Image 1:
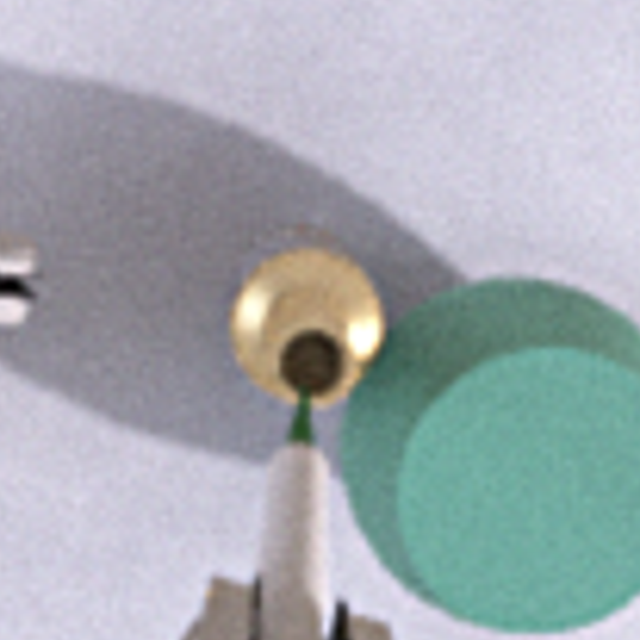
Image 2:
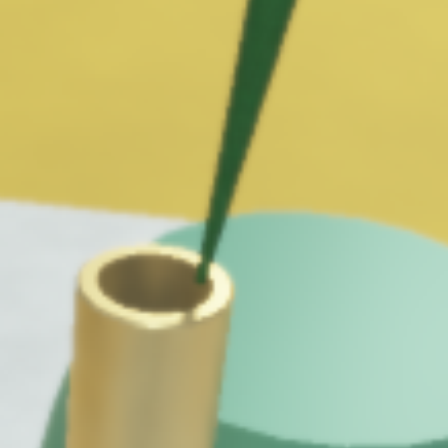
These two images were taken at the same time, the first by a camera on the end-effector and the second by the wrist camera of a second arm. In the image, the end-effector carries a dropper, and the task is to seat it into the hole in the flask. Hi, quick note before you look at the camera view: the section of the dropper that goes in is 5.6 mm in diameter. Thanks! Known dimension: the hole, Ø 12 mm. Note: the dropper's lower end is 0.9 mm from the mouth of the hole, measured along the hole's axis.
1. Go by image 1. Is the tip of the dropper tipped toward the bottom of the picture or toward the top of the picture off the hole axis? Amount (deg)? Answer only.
6° up

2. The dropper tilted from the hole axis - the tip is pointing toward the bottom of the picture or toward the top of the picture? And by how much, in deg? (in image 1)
6° up

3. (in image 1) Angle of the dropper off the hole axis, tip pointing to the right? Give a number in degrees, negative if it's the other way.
3

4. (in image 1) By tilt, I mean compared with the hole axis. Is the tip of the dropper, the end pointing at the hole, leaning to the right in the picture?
Yes

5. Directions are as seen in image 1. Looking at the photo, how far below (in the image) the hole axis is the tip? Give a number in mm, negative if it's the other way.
4.3

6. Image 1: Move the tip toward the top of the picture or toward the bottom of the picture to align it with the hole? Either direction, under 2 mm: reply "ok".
up
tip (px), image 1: (304, 389)
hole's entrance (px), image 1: (312, 363)
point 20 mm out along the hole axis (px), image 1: (315, 383)
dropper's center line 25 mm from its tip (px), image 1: (300, 434)
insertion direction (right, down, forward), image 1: [-0.01, -0.24, 0.97]
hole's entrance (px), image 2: (155, 282)
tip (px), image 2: (200, 281)
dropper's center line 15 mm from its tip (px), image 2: (235, 143)
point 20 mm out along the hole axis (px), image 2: (173, 90)
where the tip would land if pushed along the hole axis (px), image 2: (199, 289)
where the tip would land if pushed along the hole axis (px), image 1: (304, 388)
